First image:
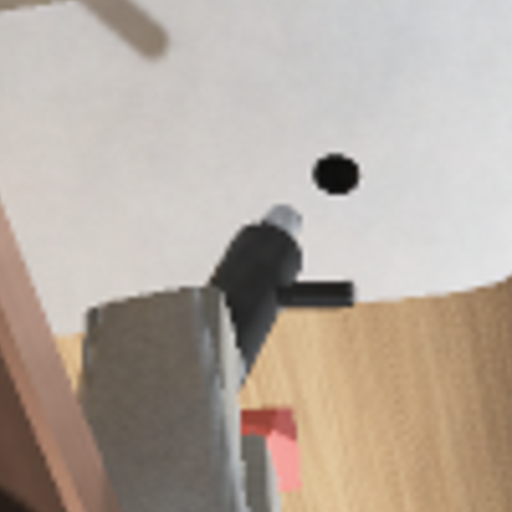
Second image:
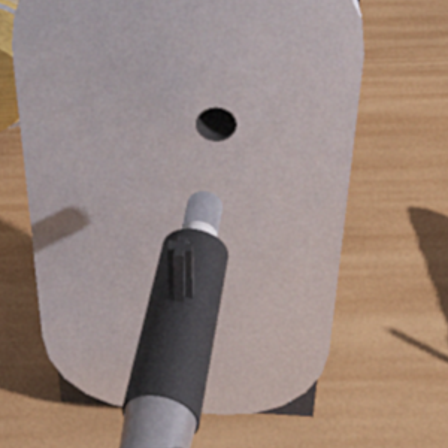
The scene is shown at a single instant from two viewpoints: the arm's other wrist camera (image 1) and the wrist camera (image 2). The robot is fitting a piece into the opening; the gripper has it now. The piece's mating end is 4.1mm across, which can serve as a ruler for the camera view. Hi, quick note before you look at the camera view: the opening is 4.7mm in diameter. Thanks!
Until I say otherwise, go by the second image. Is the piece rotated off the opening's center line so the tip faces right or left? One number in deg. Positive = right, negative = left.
7

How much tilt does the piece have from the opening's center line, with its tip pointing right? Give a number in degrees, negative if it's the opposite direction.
7

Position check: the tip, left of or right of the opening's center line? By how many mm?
Left, 0.9 mm

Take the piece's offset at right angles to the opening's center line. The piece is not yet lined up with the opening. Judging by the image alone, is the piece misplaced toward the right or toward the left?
Toward the left

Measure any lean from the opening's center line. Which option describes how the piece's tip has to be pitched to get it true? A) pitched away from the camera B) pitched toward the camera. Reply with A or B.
A

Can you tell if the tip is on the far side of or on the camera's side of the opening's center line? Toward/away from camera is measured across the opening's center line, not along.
Far side

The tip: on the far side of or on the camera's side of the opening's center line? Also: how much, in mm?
Far side, 4.5 mm

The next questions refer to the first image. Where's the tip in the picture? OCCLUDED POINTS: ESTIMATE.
(284, 221)

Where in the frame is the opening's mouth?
(336, 174)

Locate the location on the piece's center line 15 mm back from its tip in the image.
(246, 292)

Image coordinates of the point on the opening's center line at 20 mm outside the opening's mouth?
(321, 281)

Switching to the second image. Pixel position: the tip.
(205, 203)

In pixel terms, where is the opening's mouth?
(216, 124)

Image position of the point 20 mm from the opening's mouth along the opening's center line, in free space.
(212, 231)

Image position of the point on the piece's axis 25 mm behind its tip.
(166, 388)

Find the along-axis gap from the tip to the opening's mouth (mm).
9.8 mm

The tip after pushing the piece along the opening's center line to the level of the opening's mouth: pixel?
(207, 154)

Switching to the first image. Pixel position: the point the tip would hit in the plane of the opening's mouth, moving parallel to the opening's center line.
(292, 172)
